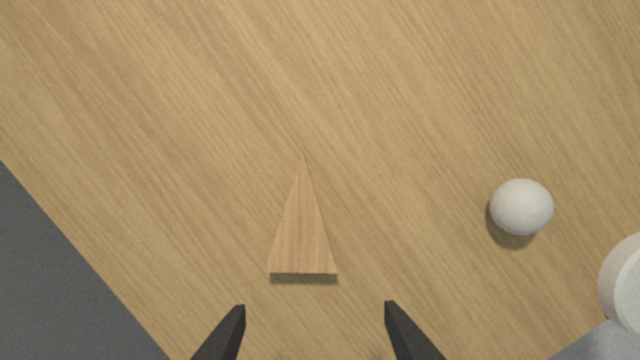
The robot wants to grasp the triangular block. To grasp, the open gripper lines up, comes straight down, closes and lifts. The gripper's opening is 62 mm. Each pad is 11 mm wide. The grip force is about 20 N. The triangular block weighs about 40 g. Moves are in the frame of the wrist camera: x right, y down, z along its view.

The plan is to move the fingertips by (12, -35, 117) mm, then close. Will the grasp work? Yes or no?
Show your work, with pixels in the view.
Open fingertips: (293, 213) and (373, 211)
Their height above the table: 7 mm
Way in: a finger hits the triangular block at (287, 225).
Answer: No
